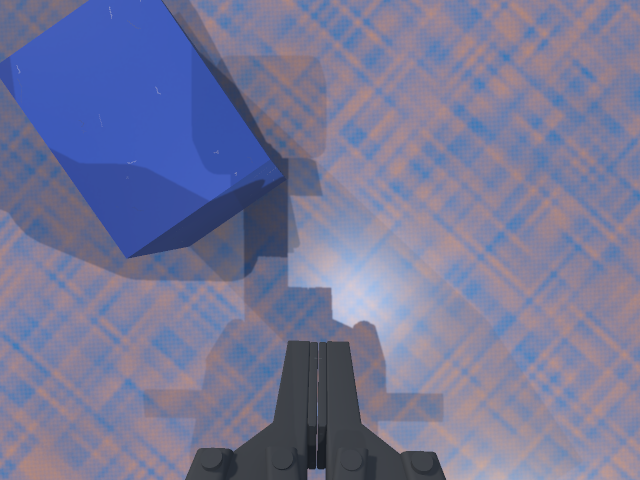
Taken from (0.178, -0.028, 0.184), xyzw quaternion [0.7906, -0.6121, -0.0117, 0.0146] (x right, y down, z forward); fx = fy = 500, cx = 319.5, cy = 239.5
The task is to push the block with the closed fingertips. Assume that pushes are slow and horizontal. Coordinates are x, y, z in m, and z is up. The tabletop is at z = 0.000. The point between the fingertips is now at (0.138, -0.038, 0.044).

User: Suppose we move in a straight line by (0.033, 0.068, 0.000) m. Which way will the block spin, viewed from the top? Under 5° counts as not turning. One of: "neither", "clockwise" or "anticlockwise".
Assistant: clockwise

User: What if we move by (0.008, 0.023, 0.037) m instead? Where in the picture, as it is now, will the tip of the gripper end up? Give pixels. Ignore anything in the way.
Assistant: (222, 351)

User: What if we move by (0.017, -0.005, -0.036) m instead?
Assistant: (343, 294)
